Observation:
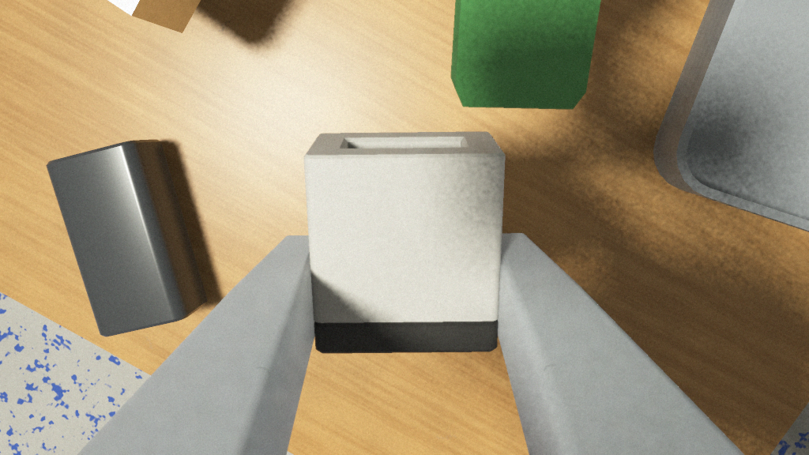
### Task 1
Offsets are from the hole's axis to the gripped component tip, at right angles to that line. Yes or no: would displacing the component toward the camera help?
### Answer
No
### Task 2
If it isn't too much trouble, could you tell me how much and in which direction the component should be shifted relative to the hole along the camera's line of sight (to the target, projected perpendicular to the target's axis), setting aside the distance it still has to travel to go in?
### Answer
6 mm away from the camera
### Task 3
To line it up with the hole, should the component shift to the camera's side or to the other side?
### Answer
the other side
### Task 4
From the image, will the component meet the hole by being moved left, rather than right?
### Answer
Yes
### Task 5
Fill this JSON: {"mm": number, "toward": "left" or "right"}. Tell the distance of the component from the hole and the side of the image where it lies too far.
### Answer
{"mm": 15, "toward": "right"}
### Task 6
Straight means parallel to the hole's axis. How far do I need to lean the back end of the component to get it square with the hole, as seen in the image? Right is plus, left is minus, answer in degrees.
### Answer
-3°
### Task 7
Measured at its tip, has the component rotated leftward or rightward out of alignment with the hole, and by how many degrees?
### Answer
Leftward, 3°
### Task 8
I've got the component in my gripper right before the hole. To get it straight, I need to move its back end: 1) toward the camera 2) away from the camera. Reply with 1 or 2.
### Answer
2
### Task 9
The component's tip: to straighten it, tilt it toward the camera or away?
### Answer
Toward, by 8°.
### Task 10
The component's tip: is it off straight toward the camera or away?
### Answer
Away, by 8°.
